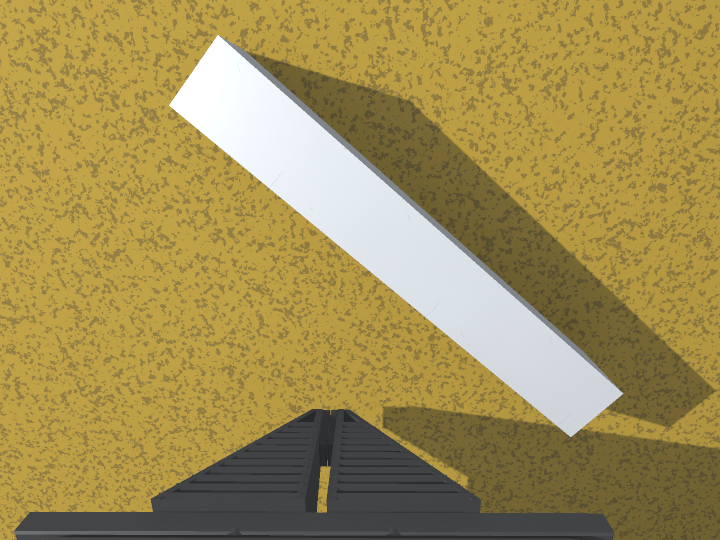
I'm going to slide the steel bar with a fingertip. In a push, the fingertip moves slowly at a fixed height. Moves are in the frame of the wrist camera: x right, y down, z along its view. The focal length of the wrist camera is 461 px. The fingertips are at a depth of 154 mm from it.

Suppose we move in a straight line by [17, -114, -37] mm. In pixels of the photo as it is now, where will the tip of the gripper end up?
[388, 15]

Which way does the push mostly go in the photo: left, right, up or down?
up

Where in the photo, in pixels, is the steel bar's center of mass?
[413, 250]

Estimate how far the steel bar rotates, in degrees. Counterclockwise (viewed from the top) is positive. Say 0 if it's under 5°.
-34
